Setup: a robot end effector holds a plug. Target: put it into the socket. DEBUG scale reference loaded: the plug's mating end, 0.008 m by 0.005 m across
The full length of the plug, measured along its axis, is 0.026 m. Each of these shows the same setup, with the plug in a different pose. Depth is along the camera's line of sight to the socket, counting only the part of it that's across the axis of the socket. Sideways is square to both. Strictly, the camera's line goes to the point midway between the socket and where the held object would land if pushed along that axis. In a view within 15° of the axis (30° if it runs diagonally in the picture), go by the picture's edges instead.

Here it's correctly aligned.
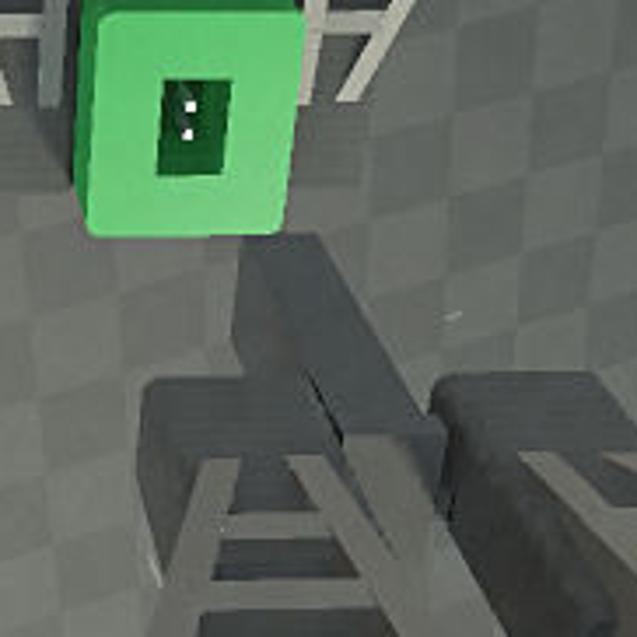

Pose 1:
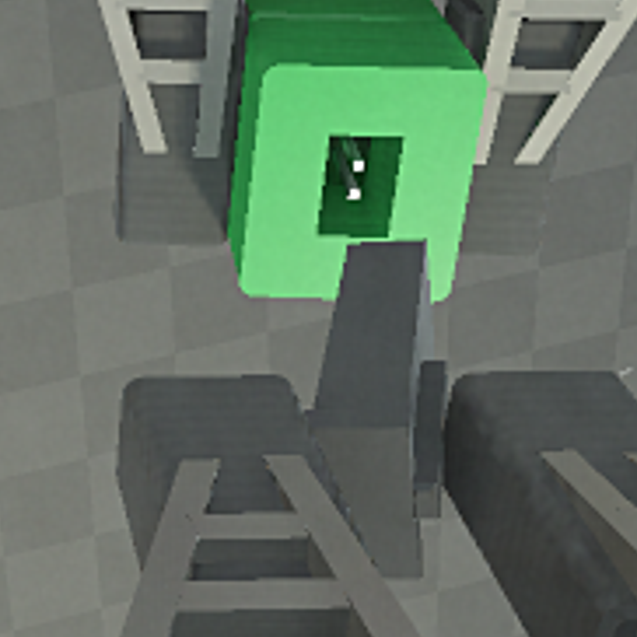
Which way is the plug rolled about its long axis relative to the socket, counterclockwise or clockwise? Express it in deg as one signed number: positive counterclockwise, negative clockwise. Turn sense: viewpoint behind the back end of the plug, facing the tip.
+12

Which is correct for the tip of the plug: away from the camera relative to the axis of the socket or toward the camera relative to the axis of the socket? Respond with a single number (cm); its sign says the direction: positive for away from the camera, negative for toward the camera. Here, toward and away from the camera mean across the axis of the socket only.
-0.19

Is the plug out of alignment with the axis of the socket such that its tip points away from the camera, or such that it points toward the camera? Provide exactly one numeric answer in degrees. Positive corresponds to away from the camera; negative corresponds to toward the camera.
+7

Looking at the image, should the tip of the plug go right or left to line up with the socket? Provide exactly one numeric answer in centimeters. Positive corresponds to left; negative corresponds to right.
-0.08
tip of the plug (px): [391, 293]
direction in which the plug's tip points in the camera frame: [0.32, -0.44, 0.84]

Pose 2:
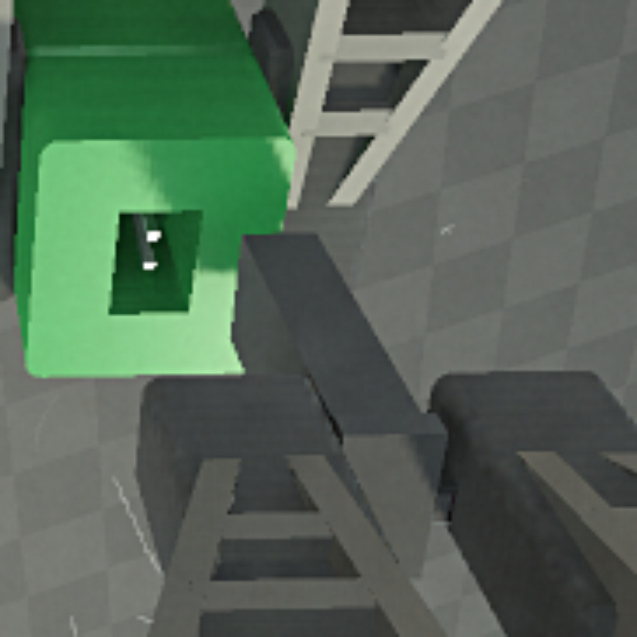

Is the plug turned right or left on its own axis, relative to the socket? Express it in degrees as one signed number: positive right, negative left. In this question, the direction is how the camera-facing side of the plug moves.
0

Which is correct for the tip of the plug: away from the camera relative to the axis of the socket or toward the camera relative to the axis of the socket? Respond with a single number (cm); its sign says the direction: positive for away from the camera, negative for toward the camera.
+0.28

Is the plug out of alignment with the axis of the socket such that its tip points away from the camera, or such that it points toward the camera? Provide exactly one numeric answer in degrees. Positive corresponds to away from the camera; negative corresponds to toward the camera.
+9

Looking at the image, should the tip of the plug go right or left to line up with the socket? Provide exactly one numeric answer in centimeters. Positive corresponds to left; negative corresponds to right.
+0.70
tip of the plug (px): [271, 284]
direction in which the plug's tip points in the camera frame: [-0.03, -0.47, 0.88]

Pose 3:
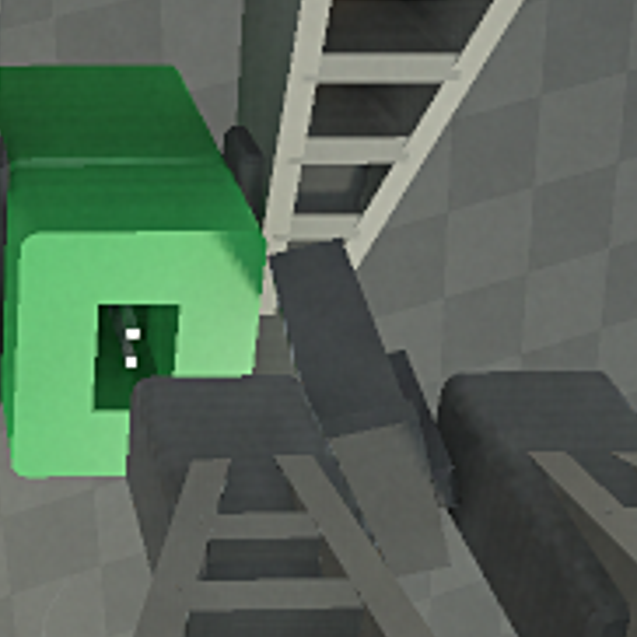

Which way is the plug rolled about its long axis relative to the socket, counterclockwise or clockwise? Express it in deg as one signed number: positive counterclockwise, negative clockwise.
+18

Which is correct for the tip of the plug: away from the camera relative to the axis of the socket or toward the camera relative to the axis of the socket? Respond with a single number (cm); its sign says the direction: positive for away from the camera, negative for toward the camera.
-0.06

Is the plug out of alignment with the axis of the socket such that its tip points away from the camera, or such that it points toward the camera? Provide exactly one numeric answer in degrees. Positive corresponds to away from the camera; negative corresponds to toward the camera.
+5

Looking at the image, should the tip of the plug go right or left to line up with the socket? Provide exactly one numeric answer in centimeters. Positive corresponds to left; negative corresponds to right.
+1.30
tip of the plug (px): [315, 296]
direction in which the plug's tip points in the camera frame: [0.09, -0.44, 0.90]

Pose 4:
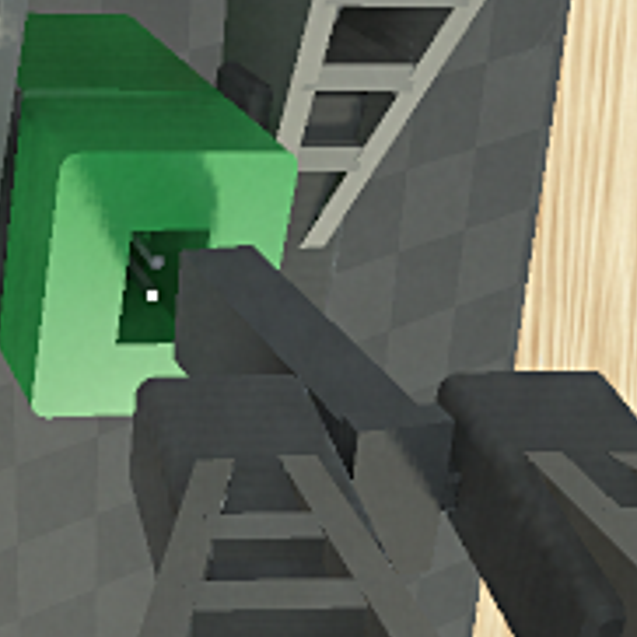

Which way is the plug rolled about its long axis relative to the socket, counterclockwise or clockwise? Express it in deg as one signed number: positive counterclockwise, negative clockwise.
+4

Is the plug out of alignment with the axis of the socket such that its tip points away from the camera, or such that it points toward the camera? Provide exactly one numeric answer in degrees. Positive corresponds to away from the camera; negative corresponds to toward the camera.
0

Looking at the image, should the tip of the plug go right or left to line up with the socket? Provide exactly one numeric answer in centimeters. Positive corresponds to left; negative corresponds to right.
+0.19
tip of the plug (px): [209, 300]
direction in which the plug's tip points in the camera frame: [-0.21, -0.42, 0.88]

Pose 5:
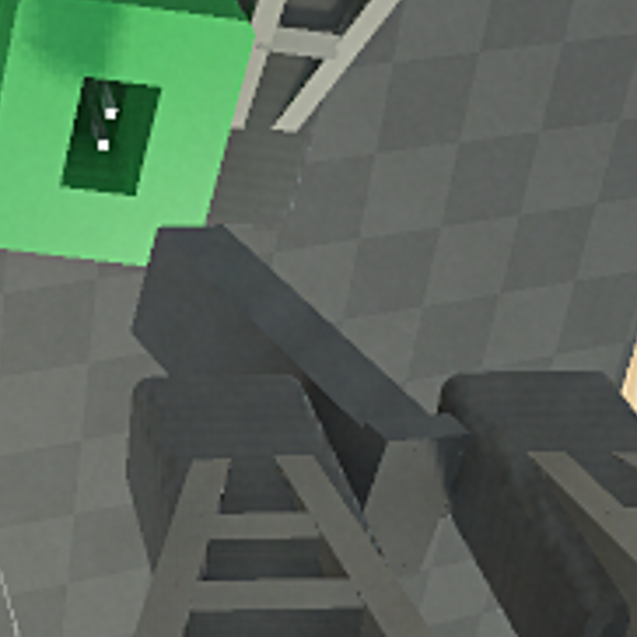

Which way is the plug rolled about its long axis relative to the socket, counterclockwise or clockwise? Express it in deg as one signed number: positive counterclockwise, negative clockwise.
0

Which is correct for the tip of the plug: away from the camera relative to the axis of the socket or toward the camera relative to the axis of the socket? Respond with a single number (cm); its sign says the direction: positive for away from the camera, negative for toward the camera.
+0.53

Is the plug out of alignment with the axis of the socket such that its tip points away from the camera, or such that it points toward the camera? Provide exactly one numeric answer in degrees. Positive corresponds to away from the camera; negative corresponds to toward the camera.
-9

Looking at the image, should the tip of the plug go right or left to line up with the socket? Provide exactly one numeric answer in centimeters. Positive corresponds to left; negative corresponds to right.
+0.10
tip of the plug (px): [174, 276]
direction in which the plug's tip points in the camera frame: [-0.34, -0.50, 0.80]
